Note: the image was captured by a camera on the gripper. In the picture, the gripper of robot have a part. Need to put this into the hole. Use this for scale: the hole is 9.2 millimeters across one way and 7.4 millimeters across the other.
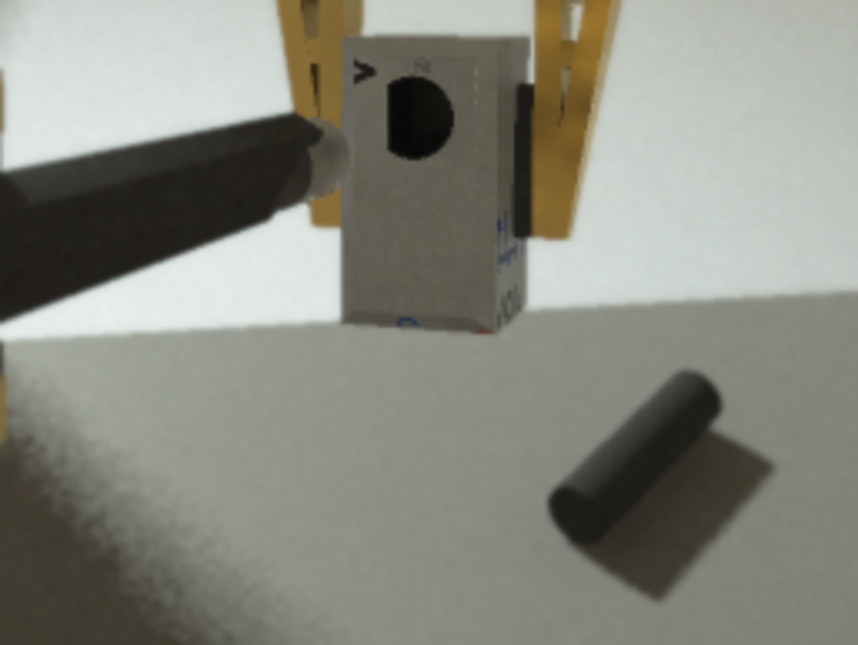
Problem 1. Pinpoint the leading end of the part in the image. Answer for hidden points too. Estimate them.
[313, 156]
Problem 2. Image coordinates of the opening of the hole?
[412, 118]
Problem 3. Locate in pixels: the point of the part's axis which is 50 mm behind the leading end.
[93, 222]
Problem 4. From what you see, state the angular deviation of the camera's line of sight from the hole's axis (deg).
16°
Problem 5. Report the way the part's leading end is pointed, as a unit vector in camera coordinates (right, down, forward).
[0.31, -0.04, 0.95]
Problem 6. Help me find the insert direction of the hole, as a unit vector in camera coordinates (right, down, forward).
[0.31, -0.04, 0.95]
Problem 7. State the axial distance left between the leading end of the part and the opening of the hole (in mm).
18.2 mm
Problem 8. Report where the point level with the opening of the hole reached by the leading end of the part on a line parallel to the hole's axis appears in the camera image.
[365, 142]
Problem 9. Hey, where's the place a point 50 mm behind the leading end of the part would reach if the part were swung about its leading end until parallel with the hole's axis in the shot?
[92, 219]
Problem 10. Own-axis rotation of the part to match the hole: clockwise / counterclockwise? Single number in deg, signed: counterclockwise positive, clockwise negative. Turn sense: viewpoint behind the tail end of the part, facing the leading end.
31
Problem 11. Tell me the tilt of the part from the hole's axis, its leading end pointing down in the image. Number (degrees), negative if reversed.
0
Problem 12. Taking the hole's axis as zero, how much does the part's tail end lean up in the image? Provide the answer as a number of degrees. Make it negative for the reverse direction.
0
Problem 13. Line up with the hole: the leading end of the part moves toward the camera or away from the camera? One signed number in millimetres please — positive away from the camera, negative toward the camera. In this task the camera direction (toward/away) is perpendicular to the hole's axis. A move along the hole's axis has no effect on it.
-6.2
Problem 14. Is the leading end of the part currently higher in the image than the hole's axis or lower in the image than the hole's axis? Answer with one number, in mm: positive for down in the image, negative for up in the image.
1.3
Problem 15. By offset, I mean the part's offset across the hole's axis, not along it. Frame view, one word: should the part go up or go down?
up
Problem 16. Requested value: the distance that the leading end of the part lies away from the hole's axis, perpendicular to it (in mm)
6.4 mm
